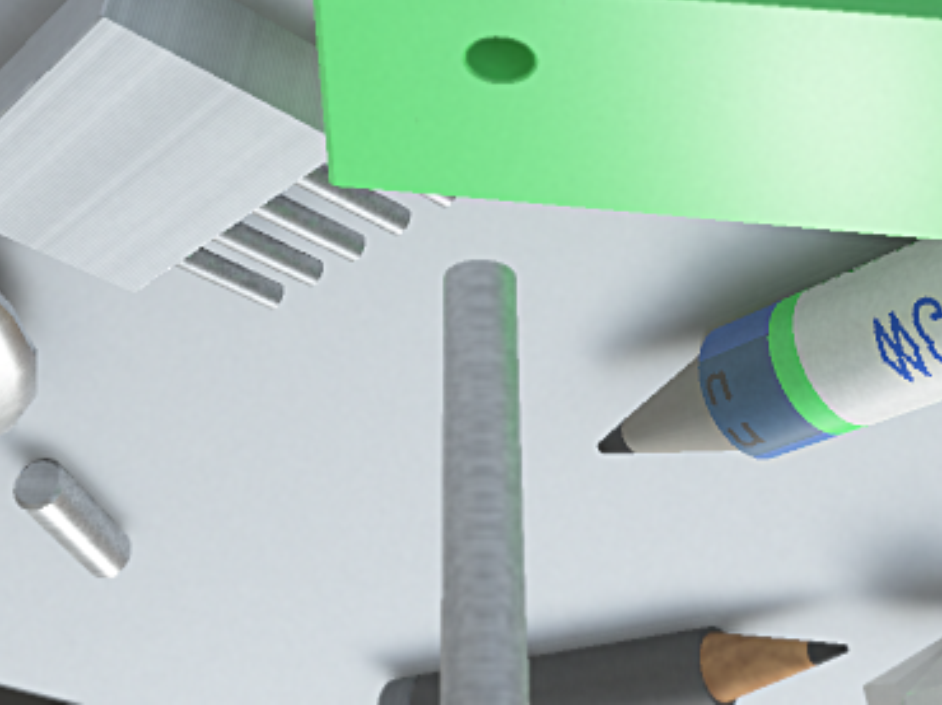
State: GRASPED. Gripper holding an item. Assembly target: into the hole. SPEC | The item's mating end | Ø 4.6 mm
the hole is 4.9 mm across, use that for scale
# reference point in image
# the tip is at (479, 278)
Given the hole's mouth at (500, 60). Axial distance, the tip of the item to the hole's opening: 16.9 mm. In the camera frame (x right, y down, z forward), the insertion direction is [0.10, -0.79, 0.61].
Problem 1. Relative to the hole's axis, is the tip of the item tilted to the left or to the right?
Left
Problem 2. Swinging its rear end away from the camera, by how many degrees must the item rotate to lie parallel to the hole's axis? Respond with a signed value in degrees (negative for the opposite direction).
0
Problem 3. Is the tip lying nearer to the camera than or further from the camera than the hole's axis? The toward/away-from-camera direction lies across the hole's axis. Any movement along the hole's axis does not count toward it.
Further
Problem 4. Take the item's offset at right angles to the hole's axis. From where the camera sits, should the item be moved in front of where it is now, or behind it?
in front
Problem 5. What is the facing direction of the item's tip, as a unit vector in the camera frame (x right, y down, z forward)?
[0.01, -0.79, 0.61]
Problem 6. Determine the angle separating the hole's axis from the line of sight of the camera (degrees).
51 degrees
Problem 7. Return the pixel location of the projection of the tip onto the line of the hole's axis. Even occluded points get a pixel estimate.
(480, 270)
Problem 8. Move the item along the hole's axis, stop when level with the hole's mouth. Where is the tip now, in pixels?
(498, 69)
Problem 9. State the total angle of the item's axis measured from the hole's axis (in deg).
5 degrees
